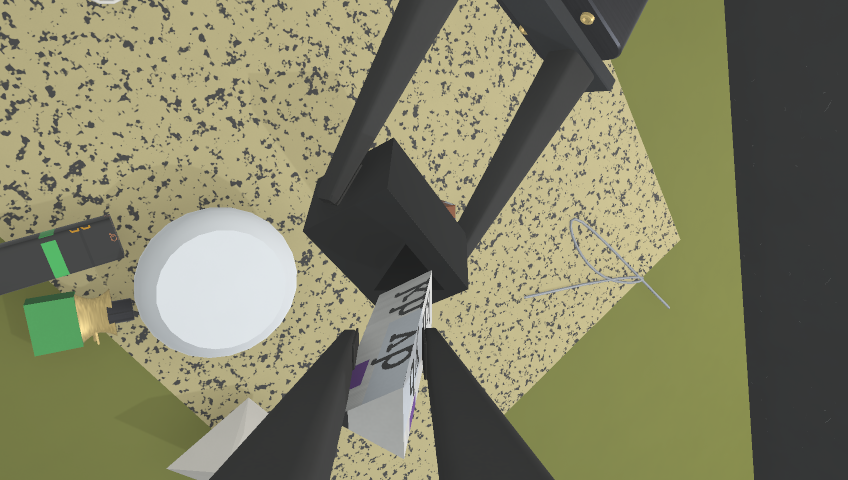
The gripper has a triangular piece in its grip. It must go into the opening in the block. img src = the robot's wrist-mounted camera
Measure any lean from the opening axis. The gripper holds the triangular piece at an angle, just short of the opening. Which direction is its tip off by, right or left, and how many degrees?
Right, 6 degrees

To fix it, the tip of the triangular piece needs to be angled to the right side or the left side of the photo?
It needs to be angled to the left side.

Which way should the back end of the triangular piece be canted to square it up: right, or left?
It should be canted right.

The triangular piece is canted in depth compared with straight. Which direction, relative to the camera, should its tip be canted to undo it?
Toward the camera

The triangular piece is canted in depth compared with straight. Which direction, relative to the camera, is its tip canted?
Away from the camera

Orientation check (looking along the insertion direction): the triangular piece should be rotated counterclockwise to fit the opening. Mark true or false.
True

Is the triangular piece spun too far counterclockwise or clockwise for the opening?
Clockwise

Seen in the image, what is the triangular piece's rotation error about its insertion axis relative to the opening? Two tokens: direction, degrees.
clockwise 31

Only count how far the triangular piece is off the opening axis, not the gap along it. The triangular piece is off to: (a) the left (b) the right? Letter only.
b

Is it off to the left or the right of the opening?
right
